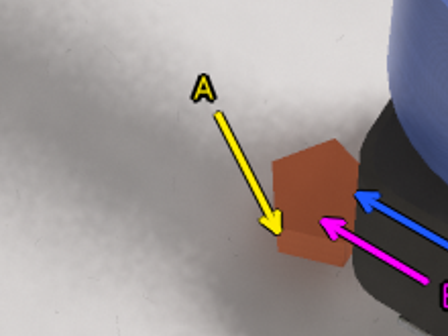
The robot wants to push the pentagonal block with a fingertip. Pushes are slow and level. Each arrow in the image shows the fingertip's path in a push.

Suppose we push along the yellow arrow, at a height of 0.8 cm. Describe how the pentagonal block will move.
It slides, and turns counterclockwise by about 45° (seen from above).
